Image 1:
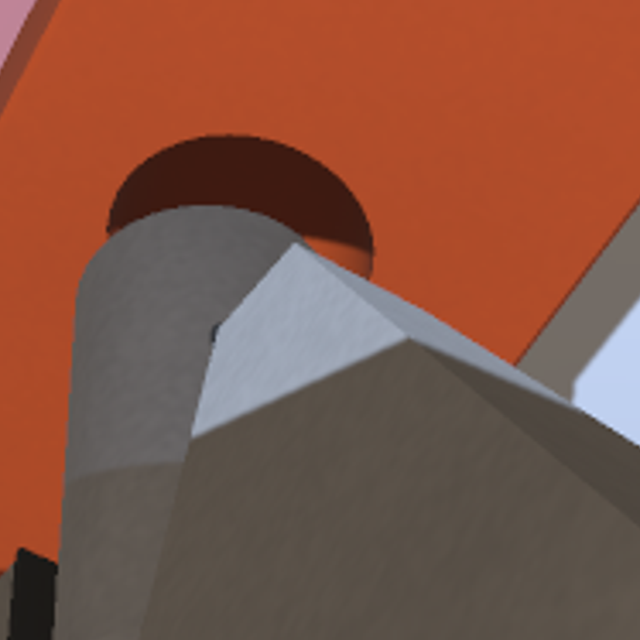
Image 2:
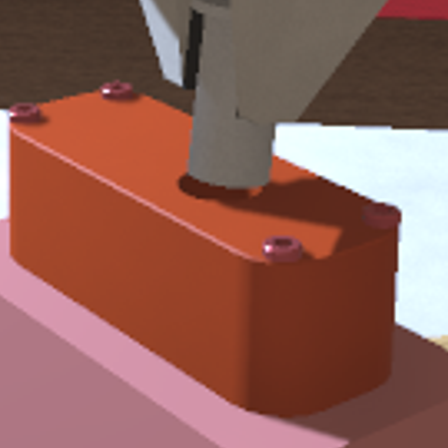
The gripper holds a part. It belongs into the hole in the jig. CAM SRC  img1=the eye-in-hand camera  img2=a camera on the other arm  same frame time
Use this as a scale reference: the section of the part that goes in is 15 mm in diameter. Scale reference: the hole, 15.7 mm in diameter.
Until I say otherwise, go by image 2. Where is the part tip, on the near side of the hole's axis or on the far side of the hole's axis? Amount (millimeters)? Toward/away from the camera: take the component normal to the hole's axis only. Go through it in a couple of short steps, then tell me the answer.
Image 2: tip at [228, 175], hole at [219, 184]
Image 1: tip at [205, 308], hole at [239, 246]
Let g be the gap along the axis, d the offset away from image 2's camera, and s the offset to the right in image 2
s ≈ 1.5 mm
In image 2 it looks 1.7 mm out along the axis: 0.92 g + 0.39 d = 1.7
In image 1 it looks -1.3 mm across the axis (right is positive): 0.85 d + 0.53 s = -1.3
Solving: g = 2.9 mm, d = -2.5 mm
Final answer: 2.5 mm to the near side
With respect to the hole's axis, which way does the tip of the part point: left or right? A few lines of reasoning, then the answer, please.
Tip at [228, 175]
10 mm back along its center line: [234, 121]
If it were straight, that would be at [229, 122]
The difference has a component of 5.2 px right
At about 5.61 px/mm, that's 5.2 / 5.61 = 0.9 mm
Its rear end leans asin(0.9 / 10) = 5° that way, so its tip points left
Final answer: Left
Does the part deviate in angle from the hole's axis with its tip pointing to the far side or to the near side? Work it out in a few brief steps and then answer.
If it were straight, the part would be seen about 67° from end-on
It's seen about 74° from end-on
Its rear end leans 74 - 67 = 7° to the far side, so its tip points to the near side
Final answer: Near side
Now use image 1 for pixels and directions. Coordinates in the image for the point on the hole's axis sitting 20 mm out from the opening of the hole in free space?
[194, 499]
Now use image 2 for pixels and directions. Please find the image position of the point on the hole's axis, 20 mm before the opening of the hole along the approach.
[222, 80]
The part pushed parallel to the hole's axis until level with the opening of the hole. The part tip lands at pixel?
[228, 189]
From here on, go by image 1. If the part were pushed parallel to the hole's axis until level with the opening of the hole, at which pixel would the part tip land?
[211, 277]
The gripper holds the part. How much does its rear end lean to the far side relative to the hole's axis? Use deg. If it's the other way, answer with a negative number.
1
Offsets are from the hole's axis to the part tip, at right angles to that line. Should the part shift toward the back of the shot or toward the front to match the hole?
Toward the front
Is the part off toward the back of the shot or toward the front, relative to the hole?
Toward the back
